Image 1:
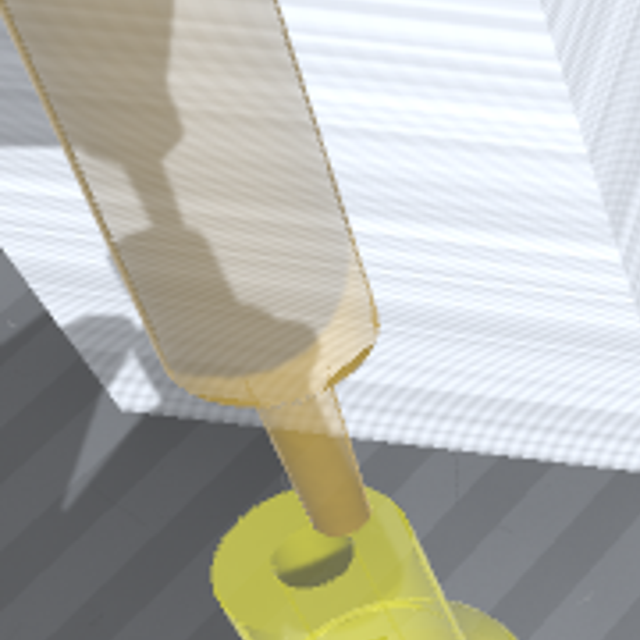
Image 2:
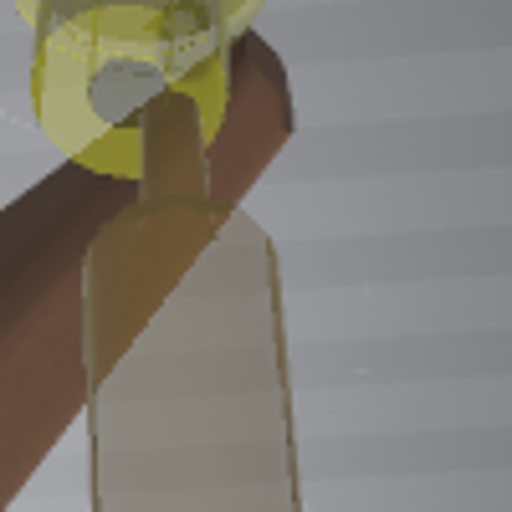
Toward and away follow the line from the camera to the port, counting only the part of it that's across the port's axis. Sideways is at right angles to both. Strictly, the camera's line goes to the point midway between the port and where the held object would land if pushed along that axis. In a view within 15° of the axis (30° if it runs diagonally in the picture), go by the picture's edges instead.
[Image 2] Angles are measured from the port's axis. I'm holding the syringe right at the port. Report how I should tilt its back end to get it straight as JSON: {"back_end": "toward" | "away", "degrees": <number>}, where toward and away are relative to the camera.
{"back_end": "toward", "degrees": 2}
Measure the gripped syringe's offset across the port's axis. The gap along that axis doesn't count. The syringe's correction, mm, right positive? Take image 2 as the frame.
-2 mm
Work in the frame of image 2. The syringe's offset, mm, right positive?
2 mm
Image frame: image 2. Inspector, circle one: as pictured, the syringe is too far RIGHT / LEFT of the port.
Right
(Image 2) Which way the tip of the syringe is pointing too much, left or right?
It points too much to the left.
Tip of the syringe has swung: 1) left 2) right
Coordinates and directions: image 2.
1
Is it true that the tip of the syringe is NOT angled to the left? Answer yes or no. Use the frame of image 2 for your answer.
no
